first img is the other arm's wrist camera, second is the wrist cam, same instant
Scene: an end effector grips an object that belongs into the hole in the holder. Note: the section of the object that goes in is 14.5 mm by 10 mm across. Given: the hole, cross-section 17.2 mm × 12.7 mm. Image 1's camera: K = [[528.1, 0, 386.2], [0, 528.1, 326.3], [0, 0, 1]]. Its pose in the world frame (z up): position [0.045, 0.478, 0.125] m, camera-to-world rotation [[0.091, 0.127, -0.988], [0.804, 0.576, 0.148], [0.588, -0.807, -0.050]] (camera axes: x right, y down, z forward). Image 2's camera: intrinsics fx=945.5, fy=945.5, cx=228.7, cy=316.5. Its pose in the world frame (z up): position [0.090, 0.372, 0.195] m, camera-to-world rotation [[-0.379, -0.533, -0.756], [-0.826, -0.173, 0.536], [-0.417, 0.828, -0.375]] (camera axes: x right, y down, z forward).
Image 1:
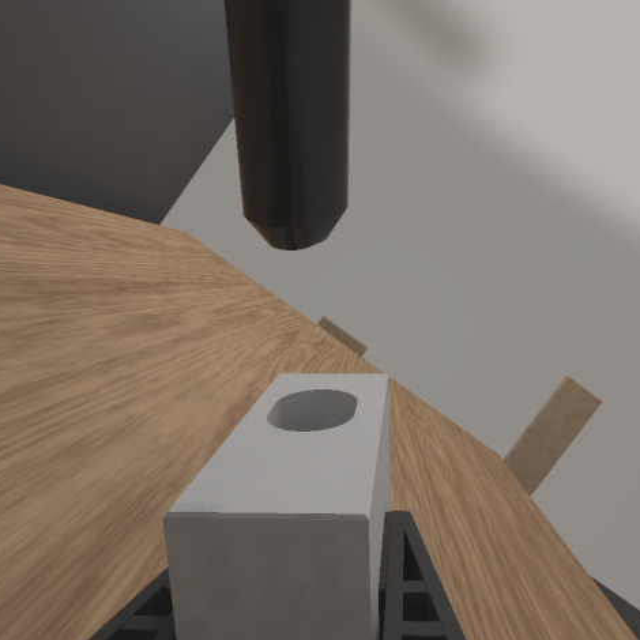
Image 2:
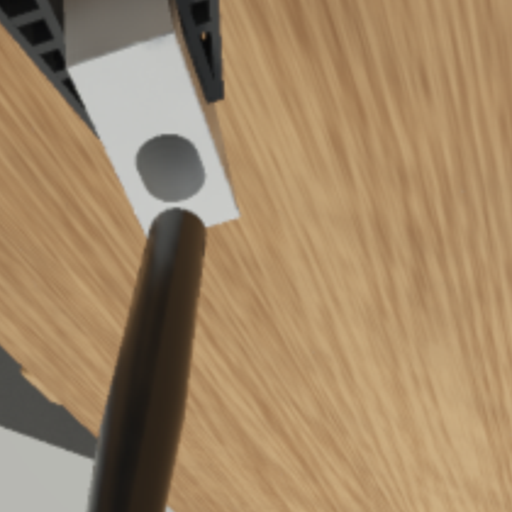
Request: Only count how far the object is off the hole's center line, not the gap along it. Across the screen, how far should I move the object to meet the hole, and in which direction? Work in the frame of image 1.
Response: 1.0 mm to the right
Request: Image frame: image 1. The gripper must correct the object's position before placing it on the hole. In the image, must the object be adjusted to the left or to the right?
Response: To the right
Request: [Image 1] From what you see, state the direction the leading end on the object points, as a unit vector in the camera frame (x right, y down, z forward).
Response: [-0.05, 0.86, 0.51]
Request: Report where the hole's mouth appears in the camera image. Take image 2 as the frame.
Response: x=170, y=169
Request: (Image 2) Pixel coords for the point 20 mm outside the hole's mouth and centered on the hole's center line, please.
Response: x=181, y=235
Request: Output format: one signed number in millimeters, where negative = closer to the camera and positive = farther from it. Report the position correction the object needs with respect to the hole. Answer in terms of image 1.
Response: 4.6
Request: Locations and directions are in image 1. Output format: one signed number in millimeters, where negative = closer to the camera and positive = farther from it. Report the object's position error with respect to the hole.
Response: -4.6
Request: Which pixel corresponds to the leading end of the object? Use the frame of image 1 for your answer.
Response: x=298, y=238
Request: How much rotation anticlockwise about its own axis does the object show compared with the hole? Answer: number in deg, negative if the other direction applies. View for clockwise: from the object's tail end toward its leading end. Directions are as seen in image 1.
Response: -31.3
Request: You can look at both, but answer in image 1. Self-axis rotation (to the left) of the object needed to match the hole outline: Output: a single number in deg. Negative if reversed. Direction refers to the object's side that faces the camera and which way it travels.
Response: -31.3
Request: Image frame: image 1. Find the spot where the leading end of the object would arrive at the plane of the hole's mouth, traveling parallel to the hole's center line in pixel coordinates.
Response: x=307, y=420
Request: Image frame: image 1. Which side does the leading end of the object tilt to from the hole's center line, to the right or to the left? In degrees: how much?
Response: left, 0.9 deg
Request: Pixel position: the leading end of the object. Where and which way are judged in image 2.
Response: x=176, y=236
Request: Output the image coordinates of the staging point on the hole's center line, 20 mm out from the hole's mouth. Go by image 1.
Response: x=307, y=274
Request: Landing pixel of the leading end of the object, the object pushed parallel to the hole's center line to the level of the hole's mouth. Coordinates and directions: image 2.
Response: x=163, y=150
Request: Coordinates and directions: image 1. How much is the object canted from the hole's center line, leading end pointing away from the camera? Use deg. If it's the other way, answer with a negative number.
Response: 19.1
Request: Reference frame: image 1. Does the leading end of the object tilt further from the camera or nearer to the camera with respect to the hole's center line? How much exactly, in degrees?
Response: further, 19.1 deg
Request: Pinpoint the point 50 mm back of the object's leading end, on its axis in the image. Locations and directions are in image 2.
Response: x=146, y=397
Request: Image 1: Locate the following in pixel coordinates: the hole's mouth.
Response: x=313, y=408
